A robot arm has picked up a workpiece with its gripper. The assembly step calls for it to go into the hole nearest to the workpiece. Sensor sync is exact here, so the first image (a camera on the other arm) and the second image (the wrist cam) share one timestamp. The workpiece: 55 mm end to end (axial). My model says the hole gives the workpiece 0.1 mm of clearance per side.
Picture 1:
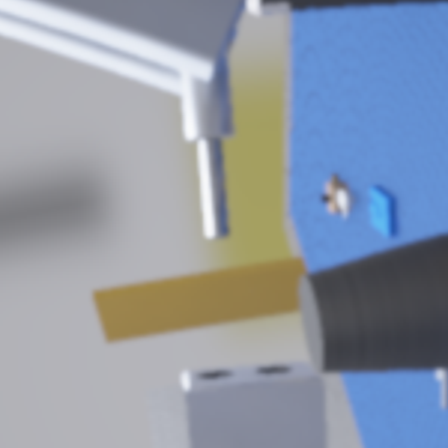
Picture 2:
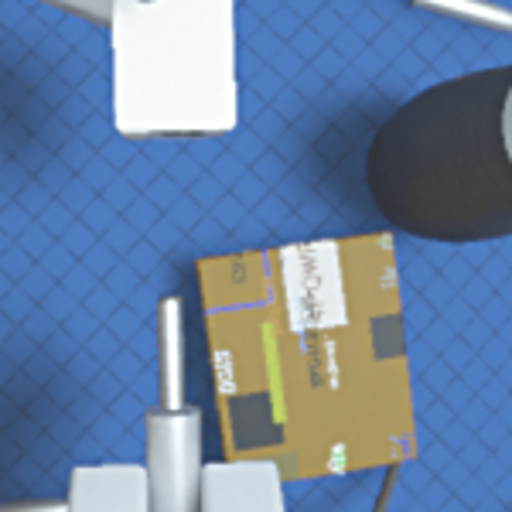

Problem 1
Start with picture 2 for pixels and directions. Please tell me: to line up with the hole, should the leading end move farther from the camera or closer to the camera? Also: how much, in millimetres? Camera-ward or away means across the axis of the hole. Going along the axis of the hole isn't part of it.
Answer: closer, 2.3 mm

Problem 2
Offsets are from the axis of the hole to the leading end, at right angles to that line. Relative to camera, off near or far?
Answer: Far

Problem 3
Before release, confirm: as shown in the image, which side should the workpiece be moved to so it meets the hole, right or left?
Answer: Right

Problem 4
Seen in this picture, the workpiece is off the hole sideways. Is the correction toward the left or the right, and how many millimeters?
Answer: Toward the right, 2.7 mm

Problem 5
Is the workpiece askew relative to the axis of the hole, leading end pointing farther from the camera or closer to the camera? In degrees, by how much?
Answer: farther, 1°
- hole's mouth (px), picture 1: [214, 375]
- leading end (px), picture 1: [218, 238]
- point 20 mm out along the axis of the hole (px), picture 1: [207, 266]
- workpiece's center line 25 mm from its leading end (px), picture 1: [207, 99]
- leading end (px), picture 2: [169, 296]
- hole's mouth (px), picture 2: [182, 131]
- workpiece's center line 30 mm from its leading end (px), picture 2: [174, 482]
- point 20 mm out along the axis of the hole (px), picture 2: [186, 265]
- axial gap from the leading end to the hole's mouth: 24.9 mm
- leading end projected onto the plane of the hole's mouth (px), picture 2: [164, 133]
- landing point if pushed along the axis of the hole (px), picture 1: [228, 376]

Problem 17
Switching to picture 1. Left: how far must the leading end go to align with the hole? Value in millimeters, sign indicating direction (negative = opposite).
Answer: 2.4

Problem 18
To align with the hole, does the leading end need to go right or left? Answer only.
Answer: left
